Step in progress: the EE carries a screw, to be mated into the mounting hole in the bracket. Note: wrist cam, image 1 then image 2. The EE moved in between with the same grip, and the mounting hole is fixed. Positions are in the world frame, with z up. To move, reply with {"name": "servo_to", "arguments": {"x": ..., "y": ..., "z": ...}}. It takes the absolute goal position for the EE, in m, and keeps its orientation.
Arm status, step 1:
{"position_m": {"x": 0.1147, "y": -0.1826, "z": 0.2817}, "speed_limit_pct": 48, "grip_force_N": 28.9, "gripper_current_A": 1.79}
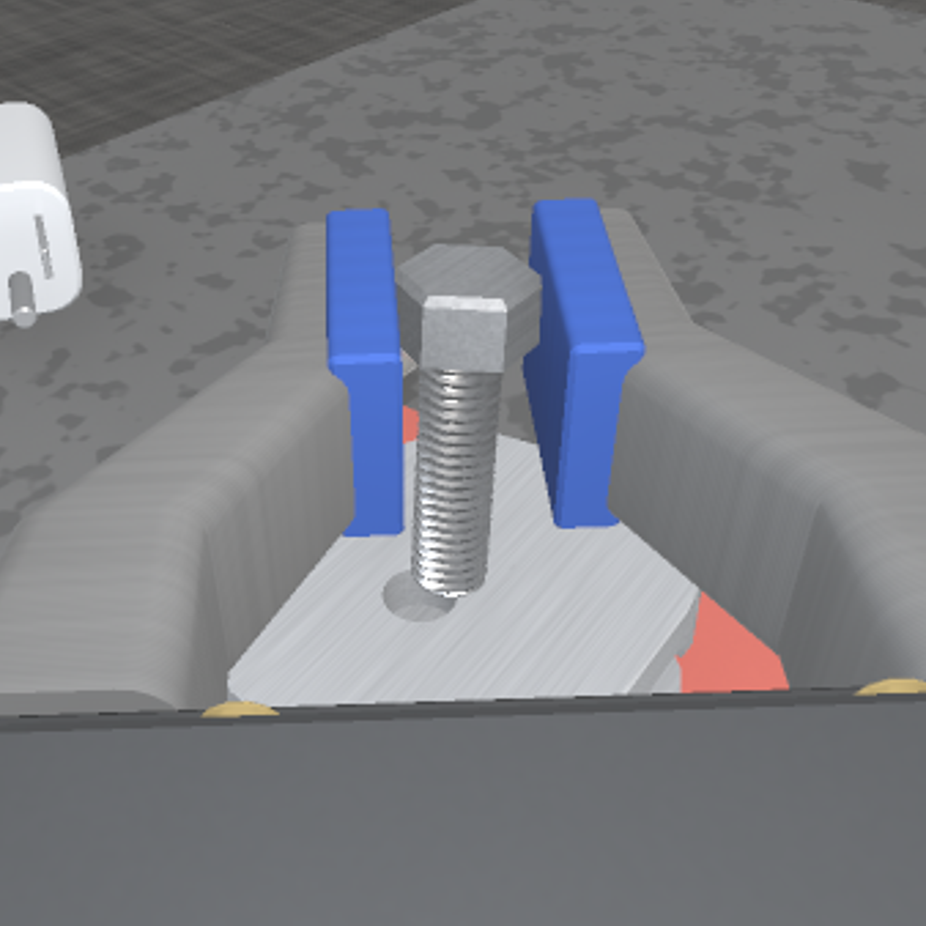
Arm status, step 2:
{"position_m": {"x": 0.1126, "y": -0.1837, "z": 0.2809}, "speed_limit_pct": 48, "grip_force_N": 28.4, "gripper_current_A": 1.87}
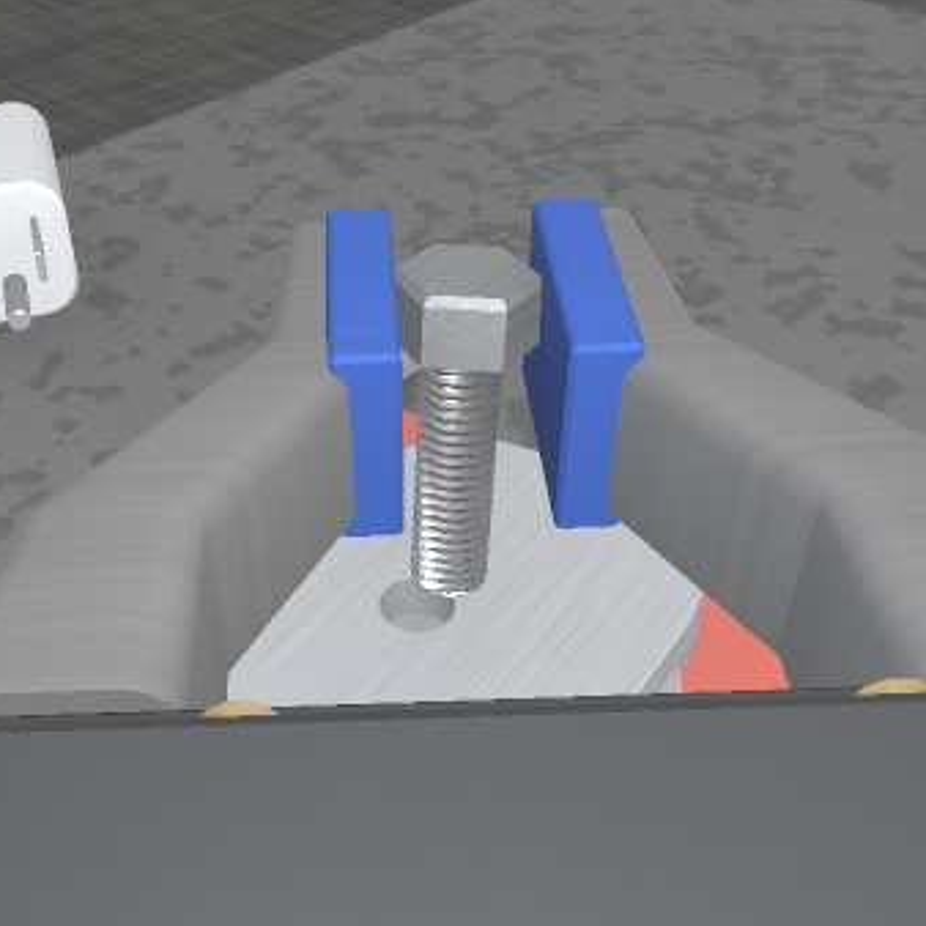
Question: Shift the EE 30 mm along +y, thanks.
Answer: {"name": "servo_to", "arguments": {"x": 0.1126, "y": -0.1537, "z": 0.2809}}
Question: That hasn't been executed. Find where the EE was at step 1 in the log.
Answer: {"x": 0.1147, "y": -0.1826, "z": 0.2817}
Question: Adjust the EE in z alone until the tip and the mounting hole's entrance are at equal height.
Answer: {"name": "servo_to", "arguments": {"x": 0.1126, "y": -0.1837, "z": 0.2742}}
